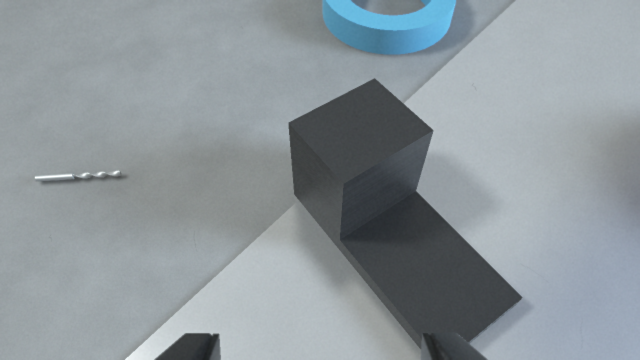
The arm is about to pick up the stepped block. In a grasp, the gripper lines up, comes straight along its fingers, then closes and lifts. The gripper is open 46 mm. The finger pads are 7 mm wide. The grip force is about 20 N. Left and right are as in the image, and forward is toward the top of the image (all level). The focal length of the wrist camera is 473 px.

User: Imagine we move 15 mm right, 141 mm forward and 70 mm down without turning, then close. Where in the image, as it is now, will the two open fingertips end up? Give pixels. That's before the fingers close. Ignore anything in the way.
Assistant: [304, 111] and [392, 111]

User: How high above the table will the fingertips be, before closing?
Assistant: 77 mm

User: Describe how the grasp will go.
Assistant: The fingers miss it, and close on air.

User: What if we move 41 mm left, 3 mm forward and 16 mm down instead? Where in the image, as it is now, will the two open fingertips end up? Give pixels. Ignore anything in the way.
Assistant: [76, 352] and [253, 352]

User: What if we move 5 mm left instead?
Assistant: [198, 345] and [398, 345]
